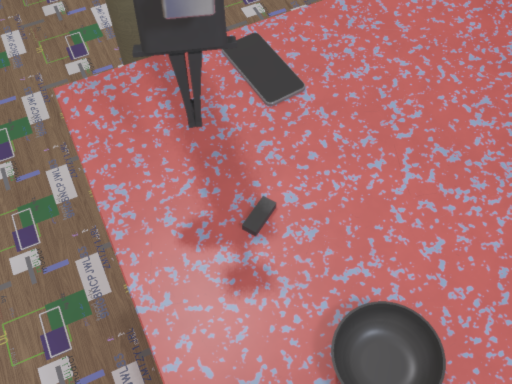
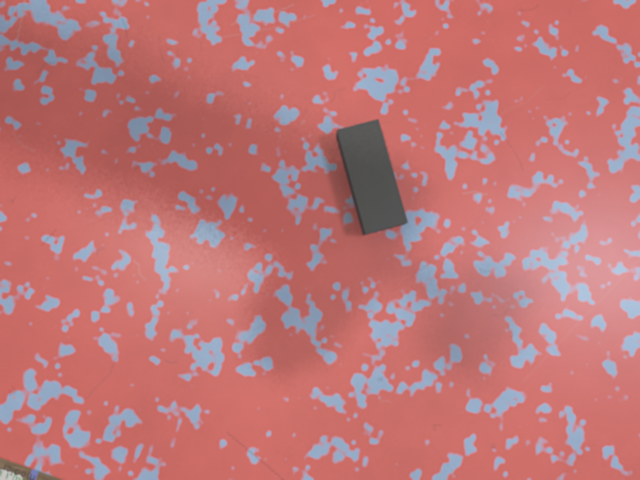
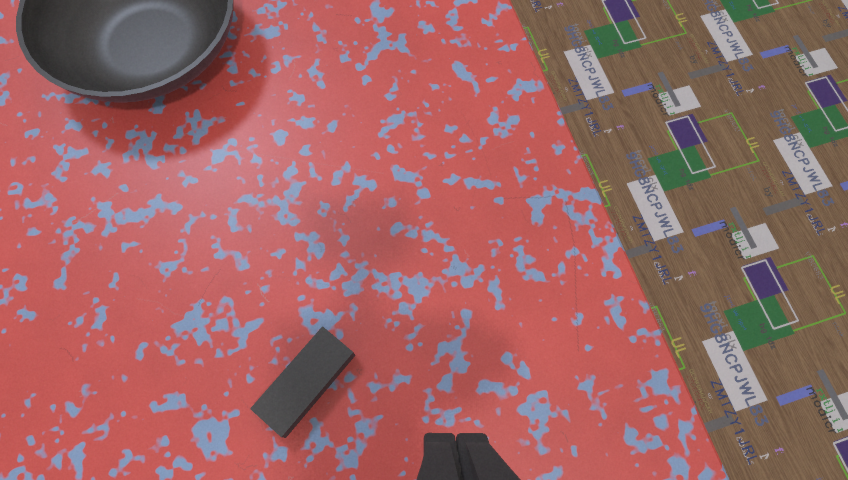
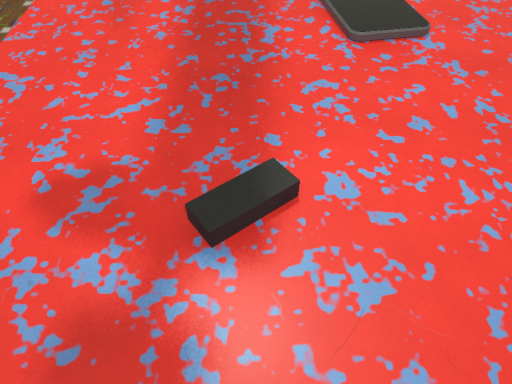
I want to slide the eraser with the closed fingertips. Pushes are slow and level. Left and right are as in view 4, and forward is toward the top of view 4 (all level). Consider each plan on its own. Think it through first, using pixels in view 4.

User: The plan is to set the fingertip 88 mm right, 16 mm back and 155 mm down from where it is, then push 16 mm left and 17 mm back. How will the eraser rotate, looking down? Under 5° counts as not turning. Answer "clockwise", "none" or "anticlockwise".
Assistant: Center of mass: [244, 199]
Path: [302, 152] to [274, 174]
The line of the push goes through the center of mass.
That leaves almost no lever to turn it.
Answer: none

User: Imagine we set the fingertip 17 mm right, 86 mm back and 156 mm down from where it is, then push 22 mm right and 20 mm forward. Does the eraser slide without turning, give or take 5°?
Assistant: Center of mass: [244, 199]
Path: [151, 261] to [205, 224]
The line of the push goes through the center of mass.
That leaves almost no lever to turn it.
Answer: Yes

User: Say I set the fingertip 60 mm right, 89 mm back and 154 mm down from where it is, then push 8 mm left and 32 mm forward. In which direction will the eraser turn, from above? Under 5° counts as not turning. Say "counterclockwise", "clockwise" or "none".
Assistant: Center of mass: [244, 199]
Path: [249, 267] to [234, 209]
Looking along the push, its line passes 6 mm left of the center of mass.
Pushing on the left turns it clockwise.
Answer: clockwise
